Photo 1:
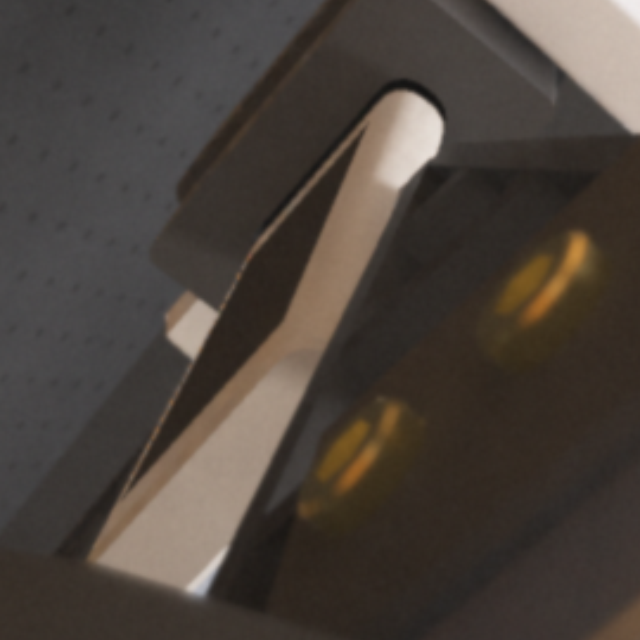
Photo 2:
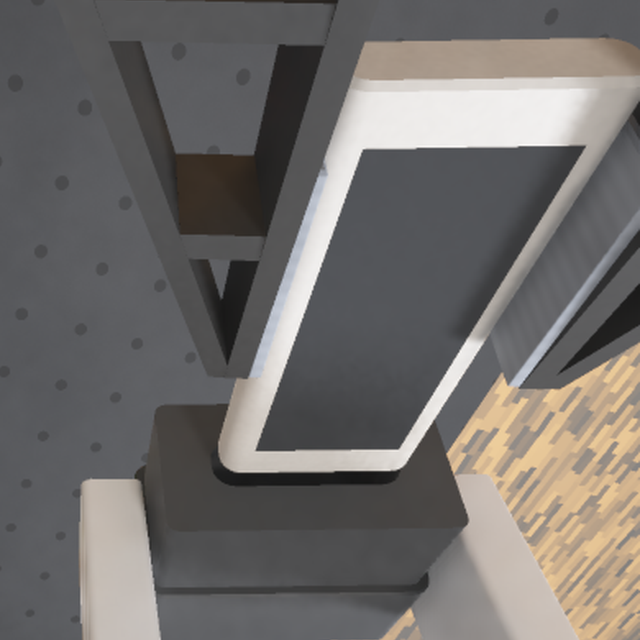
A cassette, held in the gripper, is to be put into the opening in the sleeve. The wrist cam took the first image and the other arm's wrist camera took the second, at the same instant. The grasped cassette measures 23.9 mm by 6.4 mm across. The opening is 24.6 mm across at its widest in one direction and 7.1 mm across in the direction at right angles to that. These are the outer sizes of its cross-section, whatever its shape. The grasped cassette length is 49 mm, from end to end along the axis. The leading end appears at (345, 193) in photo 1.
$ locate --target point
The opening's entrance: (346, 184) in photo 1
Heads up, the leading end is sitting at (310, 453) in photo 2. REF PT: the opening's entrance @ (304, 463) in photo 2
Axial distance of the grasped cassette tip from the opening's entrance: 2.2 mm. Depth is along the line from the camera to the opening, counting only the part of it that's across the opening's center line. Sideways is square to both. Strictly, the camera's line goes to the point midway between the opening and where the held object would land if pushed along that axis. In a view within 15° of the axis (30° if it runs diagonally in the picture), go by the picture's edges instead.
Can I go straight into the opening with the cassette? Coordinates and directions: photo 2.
Yes. It's lined up and straight, so guide it straight in.
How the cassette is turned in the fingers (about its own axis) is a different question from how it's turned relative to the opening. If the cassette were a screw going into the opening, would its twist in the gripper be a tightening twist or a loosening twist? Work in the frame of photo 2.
It would be a loosening twist of 4 degrees.
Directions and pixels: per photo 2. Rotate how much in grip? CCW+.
-4°
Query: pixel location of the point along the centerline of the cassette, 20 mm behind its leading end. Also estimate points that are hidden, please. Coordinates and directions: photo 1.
(307, 284)
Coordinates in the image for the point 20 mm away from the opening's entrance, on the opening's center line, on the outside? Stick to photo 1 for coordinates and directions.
(310, 272)
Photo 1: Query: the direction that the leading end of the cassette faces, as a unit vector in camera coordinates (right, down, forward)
[0.04, -0.34, 0.94]
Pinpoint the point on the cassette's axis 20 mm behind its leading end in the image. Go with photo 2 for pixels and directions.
(362, 341)
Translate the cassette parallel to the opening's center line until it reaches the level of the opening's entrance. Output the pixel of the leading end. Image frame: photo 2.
(305, 464)
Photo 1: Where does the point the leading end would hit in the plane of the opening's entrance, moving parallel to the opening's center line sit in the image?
(348, 184)
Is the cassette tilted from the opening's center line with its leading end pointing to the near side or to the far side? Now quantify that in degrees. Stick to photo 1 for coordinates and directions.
0°
